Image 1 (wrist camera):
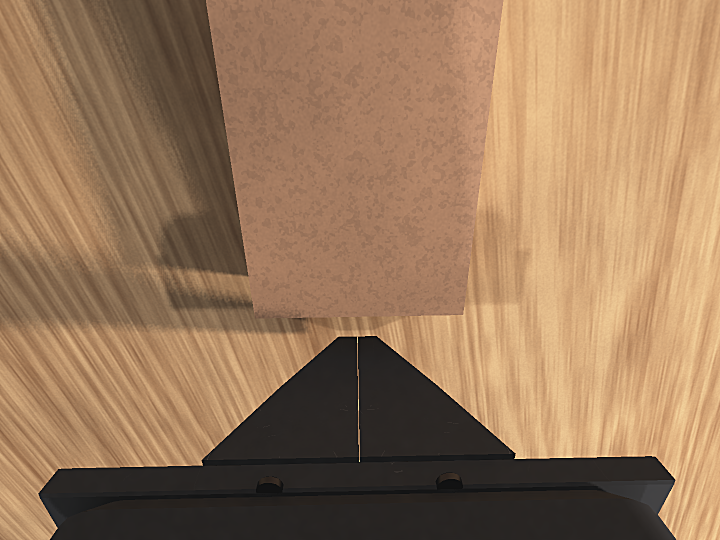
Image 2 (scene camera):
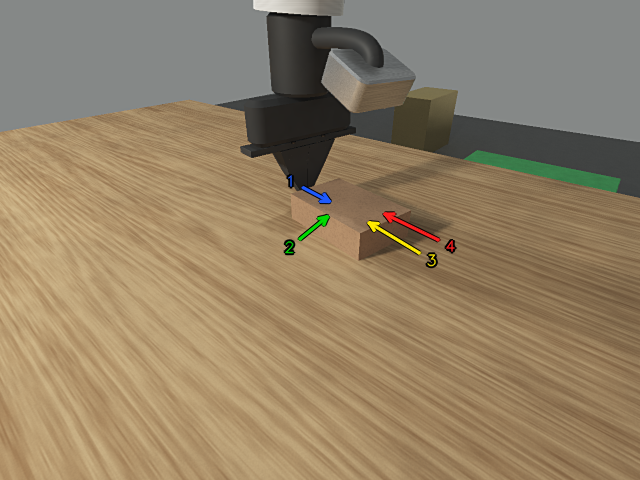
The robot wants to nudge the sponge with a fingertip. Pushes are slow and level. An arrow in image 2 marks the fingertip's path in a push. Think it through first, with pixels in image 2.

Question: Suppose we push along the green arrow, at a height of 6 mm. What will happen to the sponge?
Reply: Center of mass: [347, 214]
Path: [299, 239] to [327, 216]
Looking along the push, its line passes 19 mm left of the center of mass.
Pushing on the left turns it clockwise.
Answer: It slides, and turns clockwise by about 25° (seen from above).
